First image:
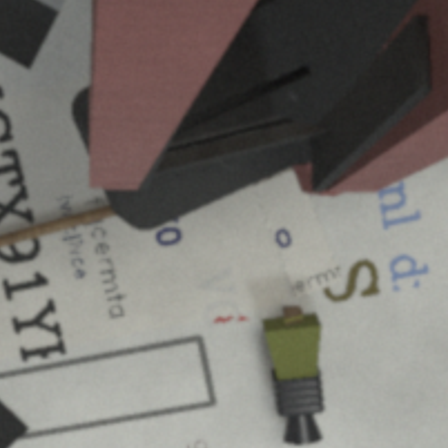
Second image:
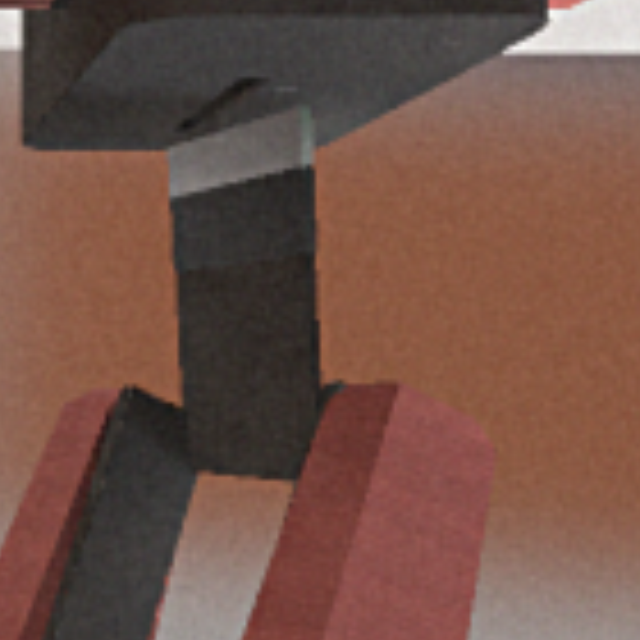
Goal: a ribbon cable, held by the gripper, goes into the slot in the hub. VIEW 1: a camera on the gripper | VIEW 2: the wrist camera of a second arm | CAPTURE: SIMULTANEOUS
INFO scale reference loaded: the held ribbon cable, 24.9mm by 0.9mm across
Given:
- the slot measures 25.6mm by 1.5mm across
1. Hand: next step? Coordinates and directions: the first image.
Tilt the ribbon cable's back end 3 degrees up in the image, pivoting on its leading end. Twist it 10 degrees counterclockwise, as seen from its back end. Shift the ribbon cable 5 mm right and 5 mm up in the image. Then push it straight in.
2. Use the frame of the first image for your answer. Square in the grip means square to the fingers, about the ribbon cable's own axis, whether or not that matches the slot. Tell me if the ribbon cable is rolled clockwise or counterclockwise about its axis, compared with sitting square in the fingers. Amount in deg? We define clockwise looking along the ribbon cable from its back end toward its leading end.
15 degrees counterclockwise
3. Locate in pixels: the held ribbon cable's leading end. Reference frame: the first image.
[198, 139]
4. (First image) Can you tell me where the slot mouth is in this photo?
[232, 103]
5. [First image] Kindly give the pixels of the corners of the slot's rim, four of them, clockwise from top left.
[154, 134], [307, 63], [311, 72], [158, 143]
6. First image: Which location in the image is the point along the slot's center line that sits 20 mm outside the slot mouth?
[266, 101]
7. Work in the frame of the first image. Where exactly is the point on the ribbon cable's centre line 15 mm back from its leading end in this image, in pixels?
[218, 147]
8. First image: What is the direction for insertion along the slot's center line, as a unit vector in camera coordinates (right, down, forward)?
[-0.01, -0.22, 0.98]
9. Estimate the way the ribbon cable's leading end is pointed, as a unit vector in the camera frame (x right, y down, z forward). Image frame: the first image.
[0.00, -0.27, 0.96]
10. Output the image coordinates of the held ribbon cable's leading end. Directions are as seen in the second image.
[233, 129]
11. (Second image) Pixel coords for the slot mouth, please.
[215, 109]
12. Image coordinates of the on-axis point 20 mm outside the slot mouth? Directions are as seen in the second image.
[217, 391]
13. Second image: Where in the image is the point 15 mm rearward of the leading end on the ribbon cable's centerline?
[243, 331]
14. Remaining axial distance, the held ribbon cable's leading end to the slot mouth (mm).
0 mm
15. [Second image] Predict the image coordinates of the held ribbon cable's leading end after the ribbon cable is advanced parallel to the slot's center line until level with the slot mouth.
[233, 123]
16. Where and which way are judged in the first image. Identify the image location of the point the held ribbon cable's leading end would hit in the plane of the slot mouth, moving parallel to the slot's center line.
[198, 139]
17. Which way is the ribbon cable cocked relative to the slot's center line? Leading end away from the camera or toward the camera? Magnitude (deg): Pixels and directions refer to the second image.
2 degrees toward
